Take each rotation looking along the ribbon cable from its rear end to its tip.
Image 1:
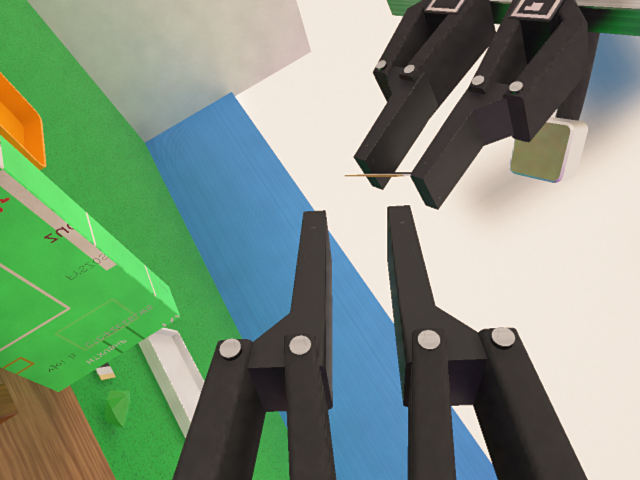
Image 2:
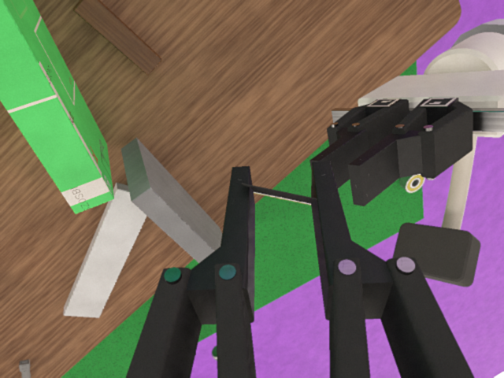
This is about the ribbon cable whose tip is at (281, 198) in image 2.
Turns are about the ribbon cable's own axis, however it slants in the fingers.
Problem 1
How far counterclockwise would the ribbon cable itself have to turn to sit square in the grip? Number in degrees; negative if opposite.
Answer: 15
